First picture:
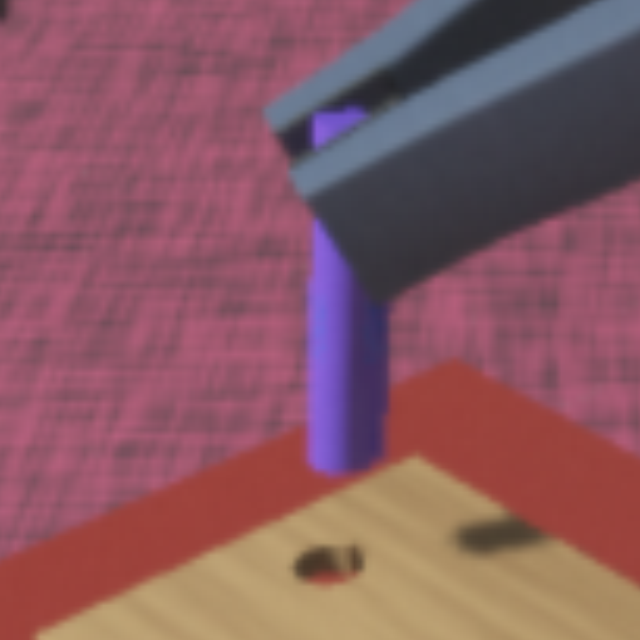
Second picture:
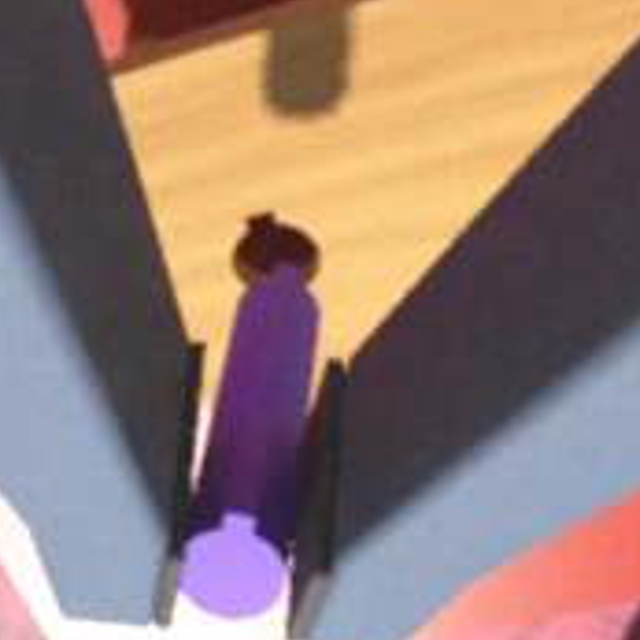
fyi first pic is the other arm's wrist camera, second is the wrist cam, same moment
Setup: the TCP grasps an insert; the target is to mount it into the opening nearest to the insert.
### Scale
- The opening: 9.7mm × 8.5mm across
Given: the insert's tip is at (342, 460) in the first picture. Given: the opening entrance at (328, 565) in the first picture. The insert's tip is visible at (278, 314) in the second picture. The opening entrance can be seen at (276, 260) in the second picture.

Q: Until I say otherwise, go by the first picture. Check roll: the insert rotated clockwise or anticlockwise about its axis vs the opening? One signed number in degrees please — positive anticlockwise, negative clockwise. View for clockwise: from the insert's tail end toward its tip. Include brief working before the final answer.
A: Across its tip, its midline runs from (305, 462) to (379, 458)
Matched to the opening, that would run from (312, 469) to (371, 451)
So it's rolled about 27° clockwise
Final answer: -27
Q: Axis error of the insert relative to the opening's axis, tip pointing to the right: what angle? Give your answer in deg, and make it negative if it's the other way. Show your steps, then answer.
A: Tip at (342, 460)
30 mm back along its center line: (347, 213)
If it were straight, that would be at (320, 225)
The difference has a component of 28.3 px to the right
At about 9.24 px/mm, that's 28.3 / 9.24 = 3.1 mm
Its tail end leans asin(3.1 / 30) = 6° that way, so its tip points to the left
Final answer: -6
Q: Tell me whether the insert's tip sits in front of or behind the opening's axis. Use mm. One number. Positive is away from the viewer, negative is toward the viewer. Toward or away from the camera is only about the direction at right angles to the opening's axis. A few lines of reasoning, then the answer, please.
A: The first picture: tip at (342, 460), opening at (328, 565)
The second picture: tip at (278, 314), opening at (276, 260)
Let g be the gap along the axis, d the offset away from the first picture's camera, and s the offset to the right in the first picture
s ≈ 2.7 mm
In the first picture it looks 11.9 mm out along the axis: 0.83 g + 0.56 d = 11.9
In the second picture it looks 0.2 mm across the axis (right is positive): -0.96 d + 0.27 s = 0.2
Solving: g = 14.0 mm, d = 0.6 mm
Final answer: 0.6
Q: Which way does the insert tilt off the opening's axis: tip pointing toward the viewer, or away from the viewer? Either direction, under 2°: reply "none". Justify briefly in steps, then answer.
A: Tip at (342, 460)
30 mm back along its center line: (347, 213)
If it were straight, that would be at (320, 225)
The difference has a component of 12.7 px away from the viewer
At about 3.95 px/mm, that's 12.7 / 3.95 = 3.2 mm
Its tail end leans asin(3.2 / 30) = 6° that way, so its tip points toward the viewer
Final answer: toward
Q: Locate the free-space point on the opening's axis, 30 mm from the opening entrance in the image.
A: (306, 343)
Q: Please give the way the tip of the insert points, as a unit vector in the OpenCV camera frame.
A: [-0.09, 0.89, 0.45]
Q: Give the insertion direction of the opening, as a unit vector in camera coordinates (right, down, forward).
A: [0.00, 0.83, 0.56]
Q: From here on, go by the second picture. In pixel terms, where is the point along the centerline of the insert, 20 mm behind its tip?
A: (258, 425)
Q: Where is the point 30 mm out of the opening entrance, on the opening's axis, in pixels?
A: (274, 449)
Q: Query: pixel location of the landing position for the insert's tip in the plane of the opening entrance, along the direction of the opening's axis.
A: (278, 235)
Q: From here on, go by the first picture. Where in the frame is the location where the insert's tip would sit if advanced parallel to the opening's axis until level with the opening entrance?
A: (351, 560)
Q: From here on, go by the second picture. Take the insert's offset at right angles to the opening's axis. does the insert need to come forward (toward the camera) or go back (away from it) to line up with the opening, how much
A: back, 2.8 mm
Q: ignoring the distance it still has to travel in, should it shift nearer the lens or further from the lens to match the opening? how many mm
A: further from the lens, 2.8 mm
